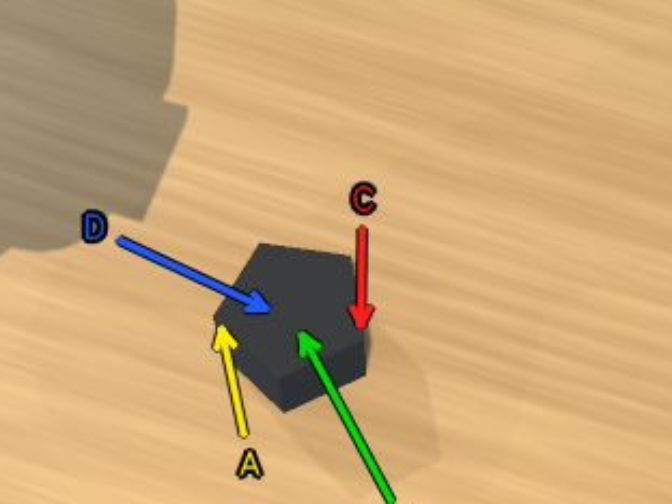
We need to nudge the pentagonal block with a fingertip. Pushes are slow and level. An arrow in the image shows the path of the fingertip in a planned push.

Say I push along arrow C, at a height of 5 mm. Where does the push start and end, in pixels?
From [362, 229] to [360, 324]

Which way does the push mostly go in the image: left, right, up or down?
down

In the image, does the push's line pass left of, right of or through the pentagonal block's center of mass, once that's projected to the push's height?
Right of it

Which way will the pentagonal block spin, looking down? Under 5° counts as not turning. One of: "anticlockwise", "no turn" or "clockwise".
clockwise
